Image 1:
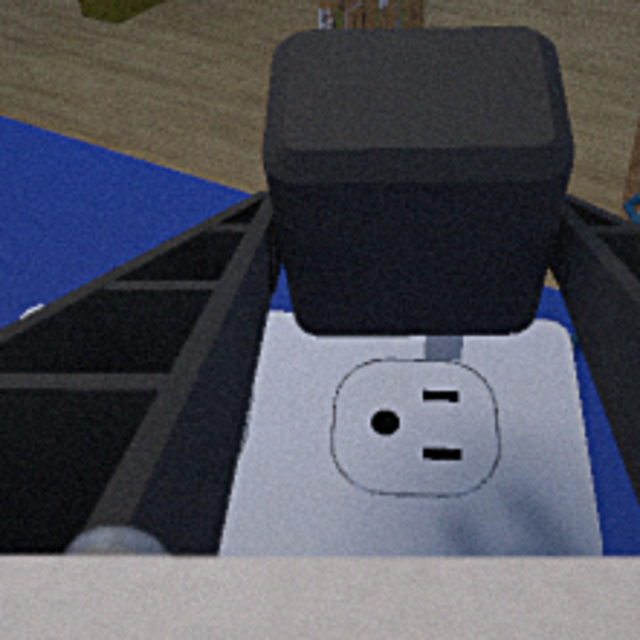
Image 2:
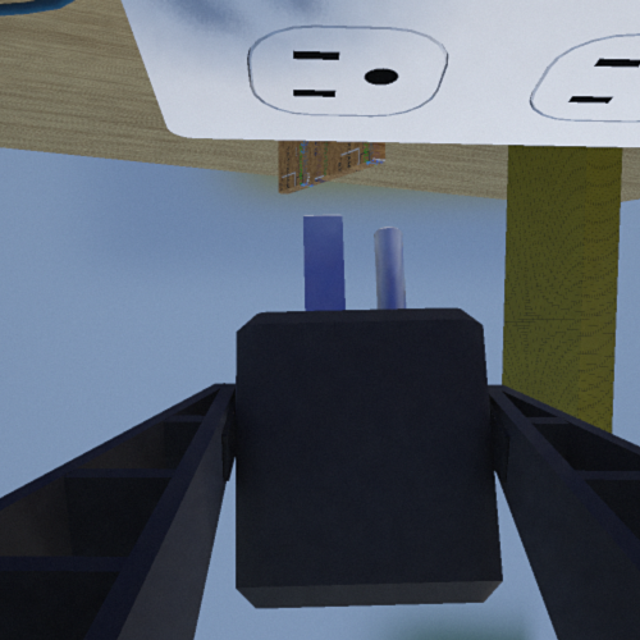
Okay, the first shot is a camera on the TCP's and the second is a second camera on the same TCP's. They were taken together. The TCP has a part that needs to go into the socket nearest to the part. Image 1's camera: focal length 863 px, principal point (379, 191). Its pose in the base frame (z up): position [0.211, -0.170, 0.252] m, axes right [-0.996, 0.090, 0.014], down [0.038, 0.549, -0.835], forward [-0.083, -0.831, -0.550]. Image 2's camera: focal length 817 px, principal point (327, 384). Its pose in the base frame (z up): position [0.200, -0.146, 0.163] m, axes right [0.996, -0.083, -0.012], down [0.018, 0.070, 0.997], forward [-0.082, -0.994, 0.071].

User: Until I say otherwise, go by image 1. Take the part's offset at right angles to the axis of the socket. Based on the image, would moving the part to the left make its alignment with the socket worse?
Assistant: Yes

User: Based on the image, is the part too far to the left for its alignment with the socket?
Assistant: Yes

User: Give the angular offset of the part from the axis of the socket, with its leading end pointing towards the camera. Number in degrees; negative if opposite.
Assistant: -8

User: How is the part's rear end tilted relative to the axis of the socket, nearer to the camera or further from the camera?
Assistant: Nearer

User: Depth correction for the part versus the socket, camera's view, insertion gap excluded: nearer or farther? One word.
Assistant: nearer

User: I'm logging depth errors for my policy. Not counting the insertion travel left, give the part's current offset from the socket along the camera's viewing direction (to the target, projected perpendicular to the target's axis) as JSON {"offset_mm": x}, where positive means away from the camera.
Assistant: {"offset_mm": 4.5}

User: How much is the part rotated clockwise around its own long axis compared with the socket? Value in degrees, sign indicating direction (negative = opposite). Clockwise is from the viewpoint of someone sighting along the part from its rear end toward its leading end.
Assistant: -2

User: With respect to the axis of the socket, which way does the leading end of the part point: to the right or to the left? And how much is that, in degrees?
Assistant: Right, 1°
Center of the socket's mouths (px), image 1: (415, 423)
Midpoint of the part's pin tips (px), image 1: (412, 325)
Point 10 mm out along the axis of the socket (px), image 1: (417, 395)
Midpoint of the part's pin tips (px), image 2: (353, 232)
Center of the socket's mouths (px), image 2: (346, 76)
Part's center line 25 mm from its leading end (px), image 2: (358, 375)
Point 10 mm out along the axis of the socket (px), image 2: (346, 133)
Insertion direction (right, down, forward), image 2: [0.00, -0.99, 0.12]
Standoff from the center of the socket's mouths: 25.3 mm
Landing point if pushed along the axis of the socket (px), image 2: (353, 89)
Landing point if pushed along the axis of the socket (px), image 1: (407, 402)
